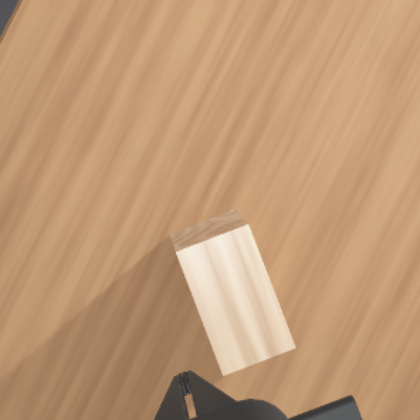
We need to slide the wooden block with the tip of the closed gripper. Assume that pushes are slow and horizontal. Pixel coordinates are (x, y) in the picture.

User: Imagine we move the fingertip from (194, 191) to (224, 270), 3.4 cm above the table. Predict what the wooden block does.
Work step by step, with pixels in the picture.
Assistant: In the picture, it goes mostly down.
The center of mass is at (229, 288).
The push's line passes through the center of mass.
Pushing down, through the center of mass, slides it with almost no turn.
Answer: It slides along with almost no turn.
